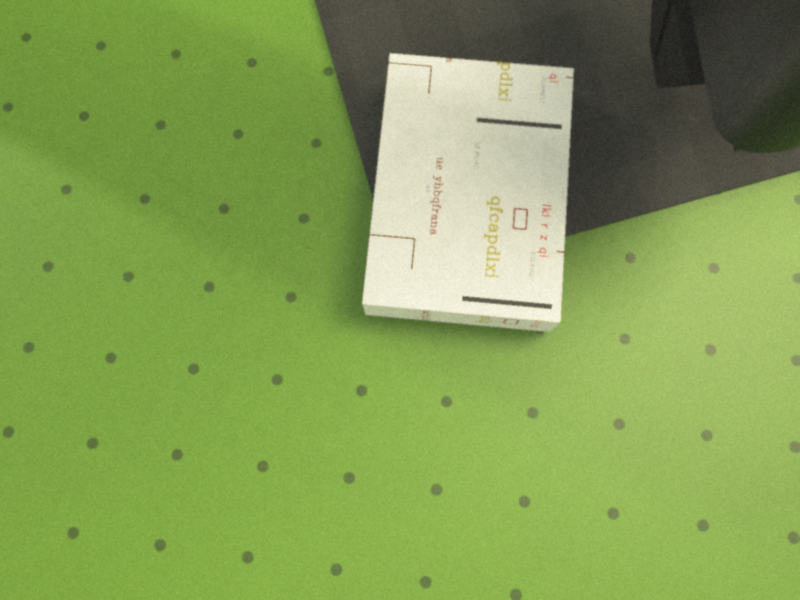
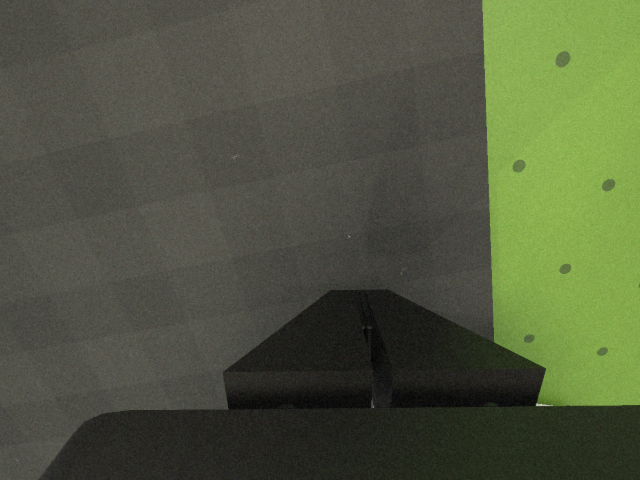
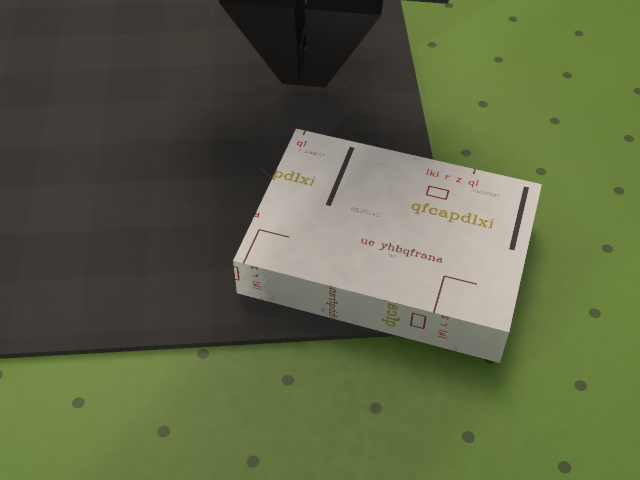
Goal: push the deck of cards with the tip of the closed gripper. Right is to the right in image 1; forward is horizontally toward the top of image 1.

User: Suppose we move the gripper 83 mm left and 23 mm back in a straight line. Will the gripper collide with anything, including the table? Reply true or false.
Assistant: true
